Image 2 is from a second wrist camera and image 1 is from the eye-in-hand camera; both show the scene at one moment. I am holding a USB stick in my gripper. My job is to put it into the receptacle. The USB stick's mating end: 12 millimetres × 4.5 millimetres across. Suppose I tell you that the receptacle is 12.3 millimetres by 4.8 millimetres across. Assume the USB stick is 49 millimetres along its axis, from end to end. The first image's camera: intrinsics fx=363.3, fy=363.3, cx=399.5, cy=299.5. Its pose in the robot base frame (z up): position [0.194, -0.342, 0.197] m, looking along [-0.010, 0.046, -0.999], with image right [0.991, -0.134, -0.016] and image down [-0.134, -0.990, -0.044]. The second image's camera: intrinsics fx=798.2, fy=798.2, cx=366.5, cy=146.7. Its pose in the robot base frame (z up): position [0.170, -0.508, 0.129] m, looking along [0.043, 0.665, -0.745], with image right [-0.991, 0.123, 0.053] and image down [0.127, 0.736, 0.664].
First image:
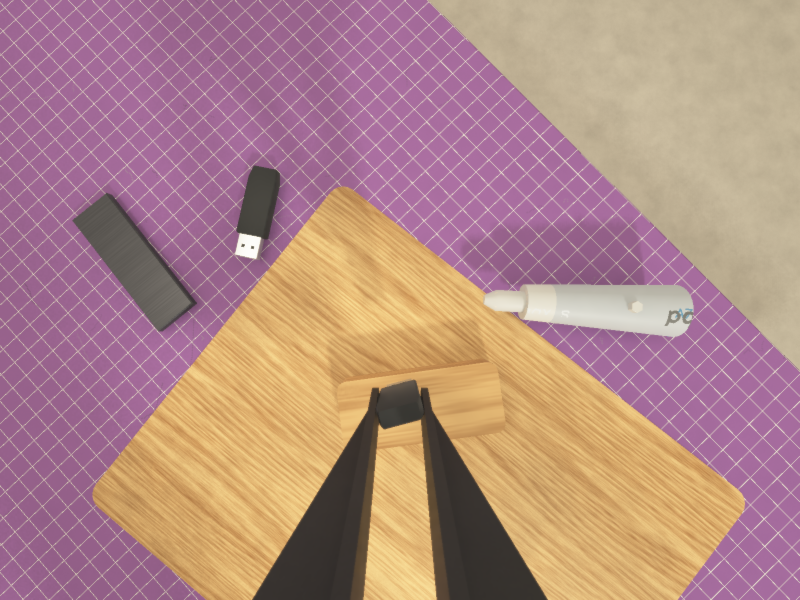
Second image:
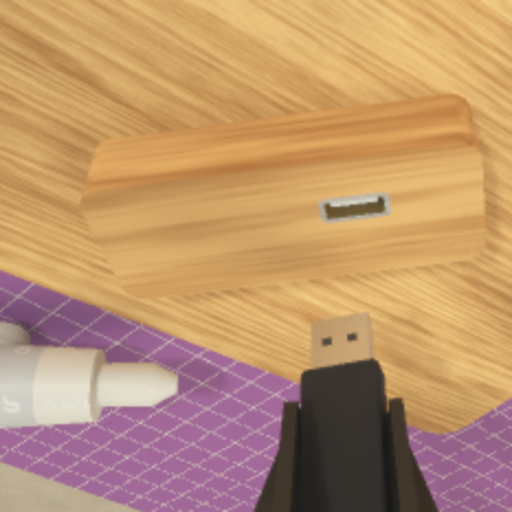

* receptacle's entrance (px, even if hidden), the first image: [393, 418]
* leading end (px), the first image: [400, 386]
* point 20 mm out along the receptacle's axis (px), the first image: [392, 431]
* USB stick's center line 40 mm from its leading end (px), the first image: [400, 408]
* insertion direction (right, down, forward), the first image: [0.02, 0.04, 1.00]
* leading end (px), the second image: [342, 322]
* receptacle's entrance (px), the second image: [354, 207]
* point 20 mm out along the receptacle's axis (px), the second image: [359, 285]
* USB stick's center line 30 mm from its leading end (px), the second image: [344, 462]
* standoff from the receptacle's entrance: 14.7 mm
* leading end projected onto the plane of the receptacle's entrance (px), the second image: [340, 266]
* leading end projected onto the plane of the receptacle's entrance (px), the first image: [400, 380]
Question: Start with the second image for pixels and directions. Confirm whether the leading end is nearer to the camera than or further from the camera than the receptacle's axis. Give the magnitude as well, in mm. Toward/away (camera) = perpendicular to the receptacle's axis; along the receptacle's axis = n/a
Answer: further, 18.3 mm
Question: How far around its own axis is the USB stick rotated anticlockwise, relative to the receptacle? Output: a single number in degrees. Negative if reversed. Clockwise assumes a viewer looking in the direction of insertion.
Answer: 7
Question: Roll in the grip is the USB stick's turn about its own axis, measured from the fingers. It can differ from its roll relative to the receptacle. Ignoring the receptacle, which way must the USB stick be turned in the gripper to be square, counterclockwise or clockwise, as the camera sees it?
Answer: It must be turned clockwise in the gripper.
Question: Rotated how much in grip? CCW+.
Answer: +15°
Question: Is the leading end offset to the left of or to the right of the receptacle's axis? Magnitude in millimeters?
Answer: left, 3.7 mm
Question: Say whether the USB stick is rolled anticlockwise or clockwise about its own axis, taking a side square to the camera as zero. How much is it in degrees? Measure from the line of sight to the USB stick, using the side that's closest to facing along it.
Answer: anticlockwise, 15°
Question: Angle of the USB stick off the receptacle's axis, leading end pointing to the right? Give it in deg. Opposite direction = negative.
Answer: 1
